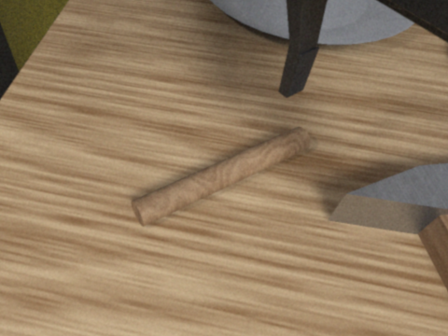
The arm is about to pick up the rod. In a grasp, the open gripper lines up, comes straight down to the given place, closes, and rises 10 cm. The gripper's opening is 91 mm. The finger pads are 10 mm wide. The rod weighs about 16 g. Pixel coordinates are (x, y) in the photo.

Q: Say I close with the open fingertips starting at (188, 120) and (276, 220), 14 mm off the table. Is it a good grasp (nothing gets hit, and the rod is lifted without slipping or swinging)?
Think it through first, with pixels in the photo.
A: Way in: clear.
The fingers overlap it by 3 mm from their tips.
They meet a corner or a slope.
That's too steep for friction to hold.
Answer: No
